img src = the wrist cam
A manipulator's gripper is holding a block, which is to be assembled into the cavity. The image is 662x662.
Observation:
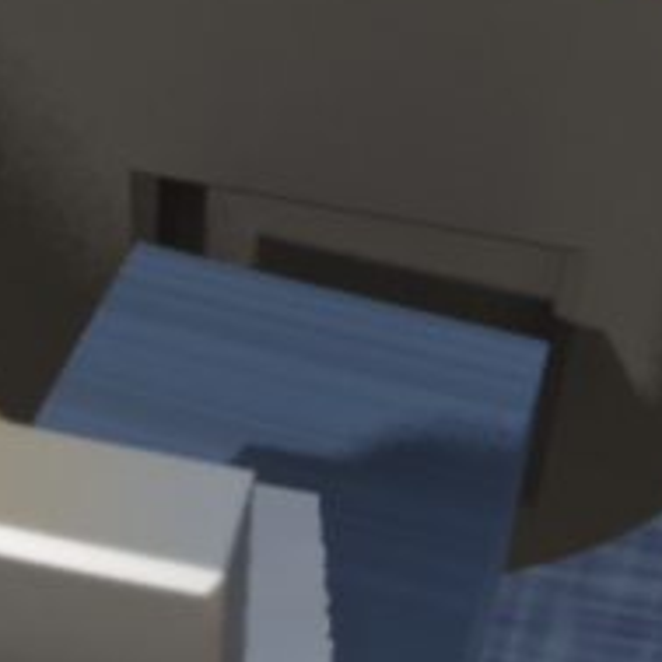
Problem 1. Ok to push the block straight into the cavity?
No. Tilt the block's tail end 5 degrees right, pivoting on its leading end. Then slide it straight in.

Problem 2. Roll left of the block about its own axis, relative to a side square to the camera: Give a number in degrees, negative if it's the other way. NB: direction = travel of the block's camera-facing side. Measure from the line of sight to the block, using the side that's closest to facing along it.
+12

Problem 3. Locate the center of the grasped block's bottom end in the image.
[329, 409]

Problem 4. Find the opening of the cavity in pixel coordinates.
[343, 350]

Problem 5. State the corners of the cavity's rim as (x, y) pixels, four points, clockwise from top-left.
[151, 190], [565, 265], [519, 492], [152, 424]

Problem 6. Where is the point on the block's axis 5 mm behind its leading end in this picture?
[314, 447]

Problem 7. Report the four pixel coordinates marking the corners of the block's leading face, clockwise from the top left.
[138, 240], [549, 341], [506, 559], [143, 466]

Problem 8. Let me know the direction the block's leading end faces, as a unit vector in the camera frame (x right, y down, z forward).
[0.11, -0.60, 0.80]

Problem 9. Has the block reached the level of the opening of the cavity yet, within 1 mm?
no

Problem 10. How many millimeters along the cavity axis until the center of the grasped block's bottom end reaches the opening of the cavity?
8 mm

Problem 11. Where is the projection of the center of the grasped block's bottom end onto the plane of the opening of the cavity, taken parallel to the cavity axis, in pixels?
[345, 349]
